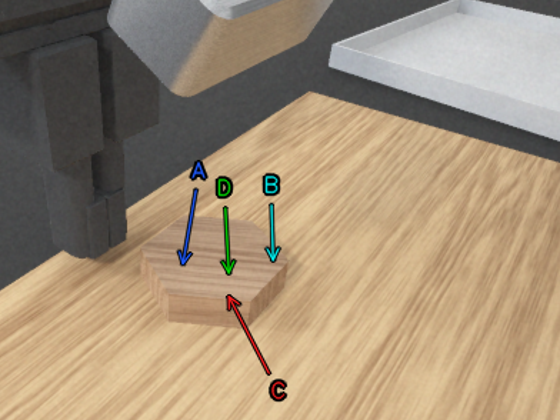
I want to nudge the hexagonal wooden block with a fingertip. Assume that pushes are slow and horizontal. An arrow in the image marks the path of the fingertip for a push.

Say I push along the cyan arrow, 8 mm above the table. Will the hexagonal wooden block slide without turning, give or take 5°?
No
